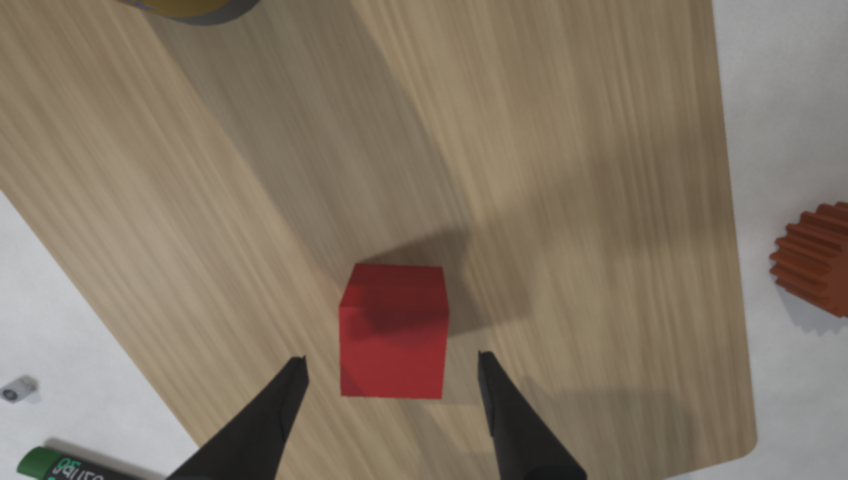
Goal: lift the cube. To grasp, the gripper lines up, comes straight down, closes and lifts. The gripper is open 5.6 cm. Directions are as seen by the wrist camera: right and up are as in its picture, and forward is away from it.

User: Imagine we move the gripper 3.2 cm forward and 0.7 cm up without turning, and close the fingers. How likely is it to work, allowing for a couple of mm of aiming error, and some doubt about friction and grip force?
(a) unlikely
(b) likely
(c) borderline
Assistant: b

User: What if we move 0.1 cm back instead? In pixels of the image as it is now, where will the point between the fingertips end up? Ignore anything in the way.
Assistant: (392, 367)

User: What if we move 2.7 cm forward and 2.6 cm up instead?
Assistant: (398, 278)

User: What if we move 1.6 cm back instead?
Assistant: (388, 384)

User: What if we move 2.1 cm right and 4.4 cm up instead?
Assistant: (455, 232)

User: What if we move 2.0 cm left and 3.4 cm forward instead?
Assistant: (352, 339)

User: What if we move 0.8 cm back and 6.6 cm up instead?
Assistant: (390, 162)

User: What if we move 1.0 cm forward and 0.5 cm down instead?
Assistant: (395, 370)

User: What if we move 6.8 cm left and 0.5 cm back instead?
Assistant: (176, 372)
